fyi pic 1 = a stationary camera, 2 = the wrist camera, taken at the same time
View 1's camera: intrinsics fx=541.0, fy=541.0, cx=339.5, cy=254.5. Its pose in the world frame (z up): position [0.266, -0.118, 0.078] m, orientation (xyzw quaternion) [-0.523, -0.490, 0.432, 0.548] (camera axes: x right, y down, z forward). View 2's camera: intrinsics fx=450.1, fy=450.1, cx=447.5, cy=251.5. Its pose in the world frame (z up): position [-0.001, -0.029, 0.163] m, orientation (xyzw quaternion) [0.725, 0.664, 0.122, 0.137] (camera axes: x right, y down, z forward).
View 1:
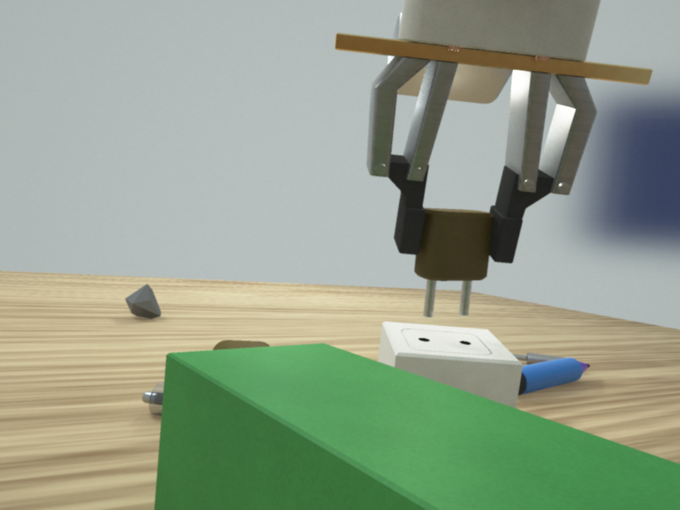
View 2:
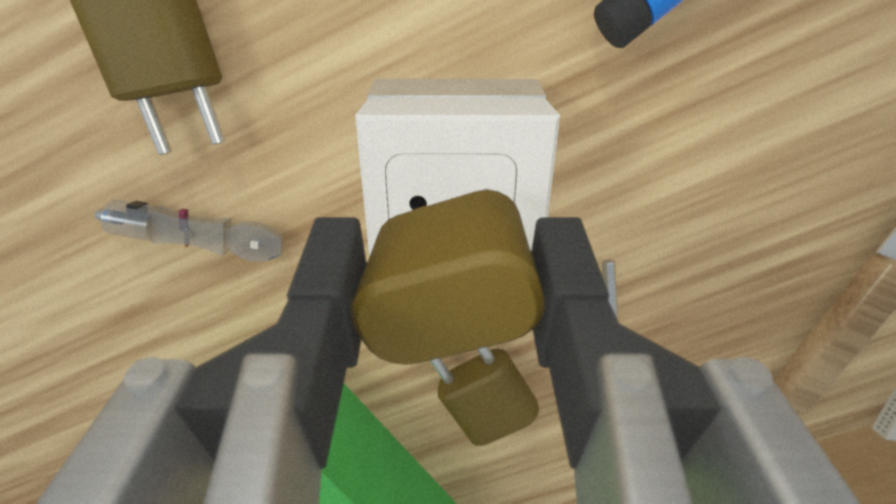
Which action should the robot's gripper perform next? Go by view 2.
Twist the grasped plug 19 deg clockwise, as seen from its rear end. Shift the grasped plug 4.2 mm further from the camera. Then slide it straight in.
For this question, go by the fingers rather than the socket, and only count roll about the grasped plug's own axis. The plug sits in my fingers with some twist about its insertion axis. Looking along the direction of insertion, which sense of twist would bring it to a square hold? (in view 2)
Clockwise
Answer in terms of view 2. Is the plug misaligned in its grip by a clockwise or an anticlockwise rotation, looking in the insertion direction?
Anticlockwise
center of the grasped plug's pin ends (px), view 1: [445, 316]
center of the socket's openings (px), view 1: [444, 341]
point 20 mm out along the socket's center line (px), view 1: [450, 298]
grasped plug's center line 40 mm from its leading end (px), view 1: [455, 229]
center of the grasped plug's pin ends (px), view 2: [451, 205]
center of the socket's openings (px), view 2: [450, 203]
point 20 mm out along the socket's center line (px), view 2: [451, 235]
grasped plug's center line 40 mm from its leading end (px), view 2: [447, 290]
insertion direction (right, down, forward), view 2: [0.00, -0.50, 0.87]
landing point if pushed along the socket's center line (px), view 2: [451, 190]
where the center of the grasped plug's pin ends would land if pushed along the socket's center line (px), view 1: [443, 338]
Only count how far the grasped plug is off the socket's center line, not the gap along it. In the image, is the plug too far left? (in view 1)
Yes
